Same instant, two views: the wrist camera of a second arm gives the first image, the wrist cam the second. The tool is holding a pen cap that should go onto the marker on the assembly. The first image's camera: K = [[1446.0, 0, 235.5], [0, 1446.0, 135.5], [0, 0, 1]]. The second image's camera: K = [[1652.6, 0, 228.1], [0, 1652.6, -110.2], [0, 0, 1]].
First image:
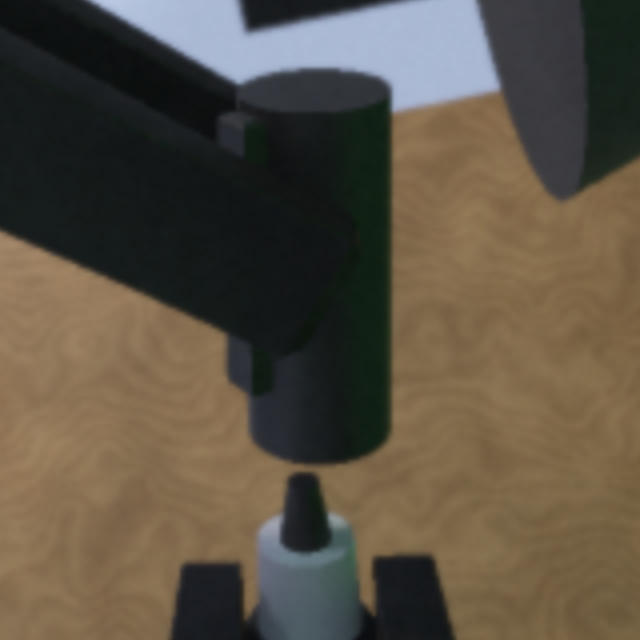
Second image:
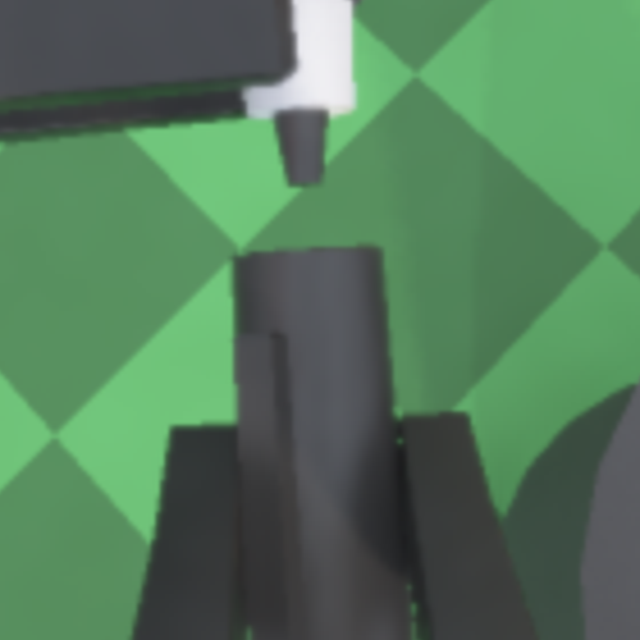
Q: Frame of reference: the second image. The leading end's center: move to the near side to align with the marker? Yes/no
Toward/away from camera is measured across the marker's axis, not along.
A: Yes

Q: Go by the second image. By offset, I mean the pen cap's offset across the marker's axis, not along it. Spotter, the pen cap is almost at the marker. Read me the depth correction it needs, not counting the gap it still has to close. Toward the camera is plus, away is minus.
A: +2.0 mm
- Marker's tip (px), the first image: (303, 480)
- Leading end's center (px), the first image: (319, 429)
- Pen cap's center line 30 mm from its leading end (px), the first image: (315, 154)
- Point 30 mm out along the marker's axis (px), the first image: (290, 213)
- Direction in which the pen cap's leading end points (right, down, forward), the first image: [0.03, 0.95, 0.32]
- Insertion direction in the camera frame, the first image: [0.06, 0.94, 0.32]
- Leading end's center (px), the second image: (306, 250)
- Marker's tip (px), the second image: (304, 184)
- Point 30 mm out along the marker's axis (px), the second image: (324, 517)
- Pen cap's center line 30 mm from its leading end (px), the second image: (329, 585)
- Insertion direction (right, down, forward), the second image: [-0.05, -0.96, 0.27]
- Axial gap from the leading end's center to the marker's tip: 6.1 mm
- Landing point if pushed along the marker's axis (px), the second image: (302, 186)
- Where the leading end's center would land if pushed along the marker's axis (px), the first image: (321, 480)

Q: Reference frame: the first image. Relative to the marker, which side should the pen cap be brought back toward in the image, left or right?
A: Left

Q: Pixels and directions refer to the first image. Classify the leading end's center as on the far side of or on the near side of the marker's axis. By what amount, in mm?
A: Near side, 0.2 mm
